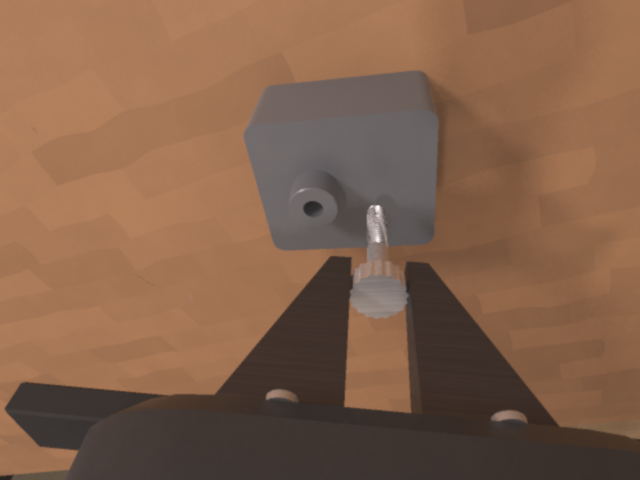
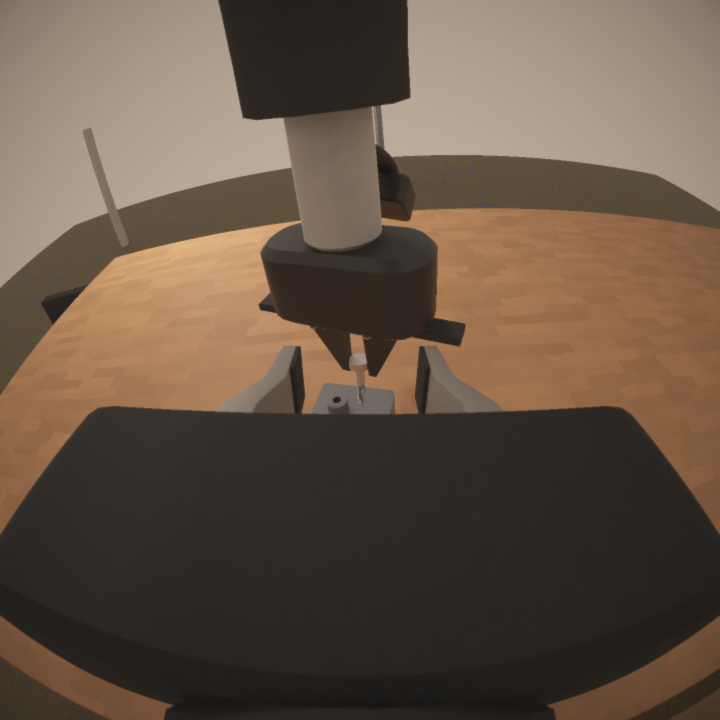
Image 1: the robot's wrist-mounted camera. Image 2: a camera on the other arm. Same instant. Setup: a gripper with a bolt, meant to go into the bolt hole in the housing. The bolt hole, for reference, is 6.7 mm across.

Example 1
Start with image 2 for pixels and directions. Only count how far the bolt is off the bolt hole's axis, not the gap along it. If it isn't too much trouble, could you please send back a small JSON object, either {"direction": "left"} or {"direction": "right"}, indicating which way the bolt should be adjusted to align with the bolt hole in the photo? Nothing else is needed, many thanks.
{"direction": "left"}

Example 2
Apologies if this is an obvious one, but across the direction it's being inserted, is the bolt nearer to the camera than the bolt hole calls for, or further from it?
nearer

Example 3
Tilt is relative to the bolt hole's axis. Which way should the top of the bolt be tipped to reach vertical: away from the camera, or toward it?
toward

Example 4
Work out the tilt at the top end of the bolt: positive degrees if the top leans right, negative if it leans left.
+4°

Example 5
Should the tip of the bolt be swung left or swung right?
It should be swung right.
